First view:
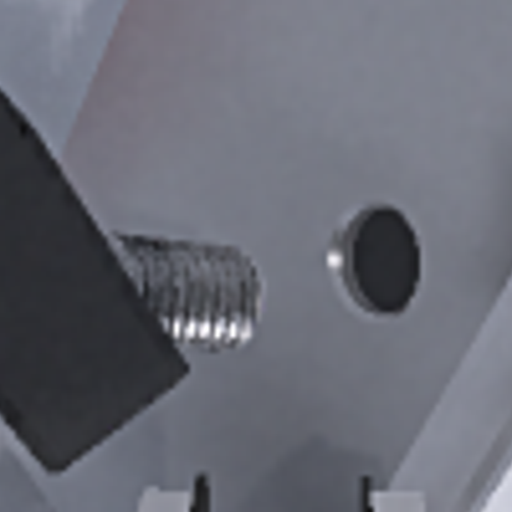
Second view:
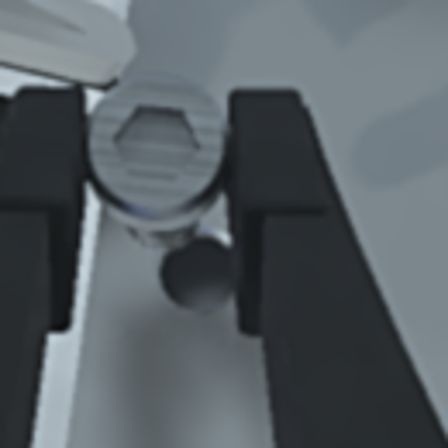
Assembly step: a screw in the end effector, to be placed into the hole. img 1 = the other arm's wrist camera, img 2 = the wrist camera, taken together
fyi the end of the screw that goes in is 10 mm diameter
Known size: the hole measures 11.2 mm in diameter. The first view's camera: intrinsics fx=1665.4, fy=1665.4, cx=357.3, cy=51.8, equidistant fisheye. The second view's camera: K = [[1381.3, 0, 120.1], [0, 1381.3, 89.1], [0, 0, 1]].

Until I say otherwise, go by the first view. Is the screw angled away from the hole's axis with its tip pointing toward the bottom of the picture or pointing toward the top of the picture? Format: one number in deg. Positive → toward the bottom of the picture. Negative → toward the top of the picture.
7
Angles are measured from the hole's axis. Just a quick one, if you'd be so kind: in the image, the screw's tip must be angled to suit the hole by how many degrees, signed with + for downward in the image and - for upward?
-7°
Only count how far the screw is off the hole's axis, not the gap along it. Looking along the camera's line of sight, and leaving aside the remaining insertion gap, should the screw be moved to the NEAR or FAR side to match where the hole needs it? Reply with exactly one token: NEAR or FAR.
FAR
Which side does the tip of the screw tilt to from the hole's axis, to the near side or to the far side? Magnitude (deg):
0°
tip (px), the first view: (230, 299)
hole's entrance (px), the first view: (373, 261)
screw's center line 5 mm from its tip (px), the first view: (189, 296)
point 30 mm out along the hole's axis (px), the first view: (144, 277)
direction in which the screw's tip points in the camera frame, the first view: [0.70, 0.16, 0.70]
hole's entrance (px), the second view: (198, 270)
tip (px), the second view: (163, 213)
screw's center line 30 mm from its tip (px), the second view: (156, 150)
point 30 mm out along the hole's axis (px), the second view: (179, 199)
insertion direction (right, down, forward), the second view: [0.13, 0.39, 0.91]
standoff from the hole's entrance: 21.3 mm
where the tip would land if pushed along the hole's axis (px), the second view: (178, 261)
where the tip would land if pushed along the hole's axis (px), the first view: (386, 285)
